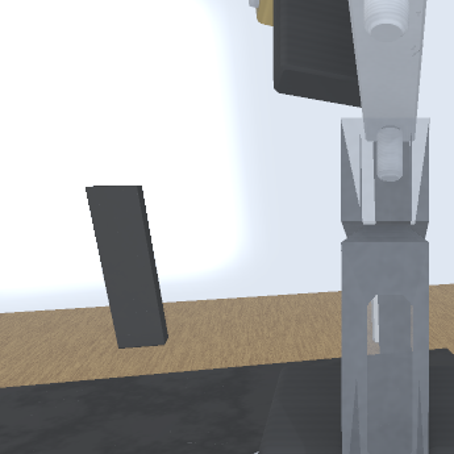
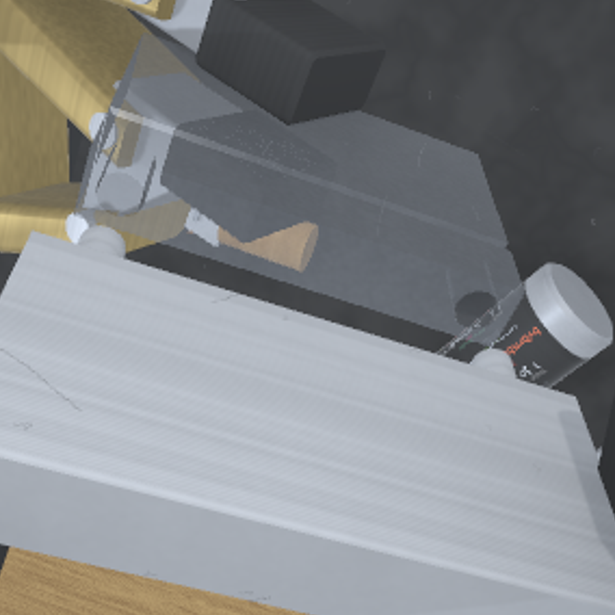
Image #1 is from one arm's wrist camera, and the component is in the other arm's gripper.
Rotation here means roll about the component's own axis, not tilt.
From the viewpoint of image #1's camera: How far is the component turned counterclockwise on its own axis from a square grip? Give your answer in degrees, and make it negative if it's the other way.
21
